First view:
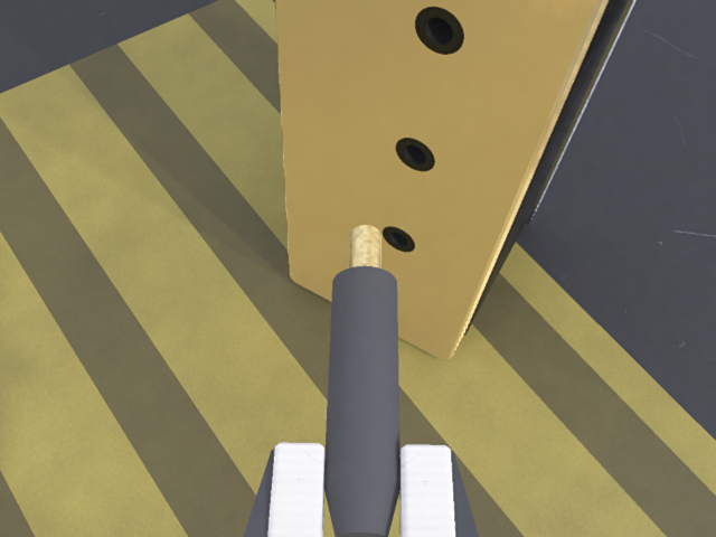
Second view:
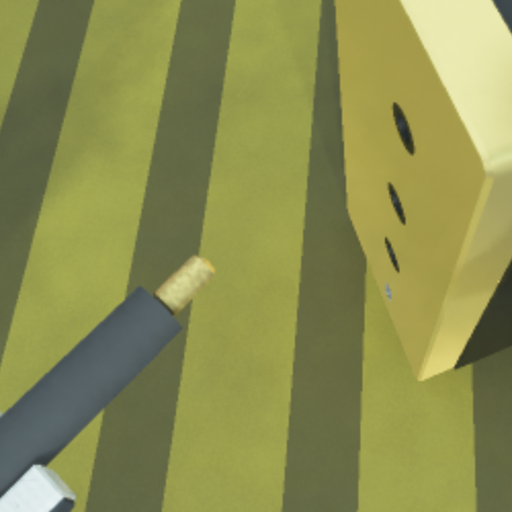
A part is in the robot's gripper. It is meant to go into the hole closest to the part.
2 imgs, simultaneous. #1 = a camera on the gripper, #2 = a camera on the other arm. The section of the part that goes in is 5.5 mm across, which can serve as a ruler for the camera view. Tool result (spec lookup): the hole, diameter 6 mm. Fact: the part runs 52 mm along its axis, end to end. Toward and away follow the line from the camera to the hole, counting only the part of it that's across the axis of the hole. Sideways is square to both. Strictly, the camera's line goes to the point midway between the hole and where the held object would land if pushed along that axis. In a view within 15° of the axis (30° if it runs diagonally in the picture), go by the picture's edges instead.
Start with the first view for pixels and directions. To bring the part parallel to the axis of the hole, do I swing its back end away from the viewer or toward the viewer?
away
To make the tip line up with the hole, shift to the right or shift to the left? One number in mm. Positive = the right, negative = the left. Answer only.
-10.3
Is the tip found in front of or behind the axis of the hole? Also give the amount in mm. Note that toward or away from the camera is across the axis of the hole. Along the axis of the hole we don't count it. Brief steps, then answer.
The first view: tip at (365, 231), hole at (439, 31)
The second view: tip at (207, 262), hole at (403, 128)
Let g be the gap along the axis, d the offset away from the first view's camera, and s the offset to the right in the first view
s ≈ 10.3 mm
In the first view it looks 33.4 mm out along the axis: 0.68 g + 0.73 d - 0.04 s = 33.4
In the second view it looks 41.9 mm out along the axis: 0.98 g + 0.21 d - 0.03 s = 41.9
Solving: g = 41.4 mm, d = 7.7 mm
So: behind, 7.7 mm
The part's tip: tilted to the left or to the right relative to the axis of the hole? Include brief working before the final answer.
Tip at (365, 231)
30 mm back along its center line: (363, 389)
If it were straight, that would be at (272, 368)
The difference has a component of 83.9 px to the right
At about 6.49 px/mm, that's 83.9 / 6.49 = 12.9 mm
Its back end leans asin(12.9 / 30) = 25° that way, so its tip points to the left
So: left
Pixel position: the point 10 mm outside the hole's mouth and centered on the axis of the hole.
(415, 62)
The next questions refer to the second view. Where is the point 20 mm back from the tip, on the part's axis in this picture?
(120, 346)
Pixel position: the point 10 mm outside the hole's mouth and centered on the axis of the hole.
(353, 146)
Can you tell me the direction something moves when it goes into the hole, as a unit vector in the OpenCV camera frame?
[0.93, -0.32, 0.20]
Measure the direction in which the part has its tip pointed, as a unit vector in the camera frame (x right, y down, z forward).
[0.64, -0.64, 0.43]
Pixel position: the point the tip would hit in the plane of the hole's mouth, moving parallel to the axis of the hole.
(416, 185)
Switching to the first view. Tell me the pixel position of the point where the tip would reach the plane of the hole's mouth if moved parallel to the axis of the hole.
(464, 85)
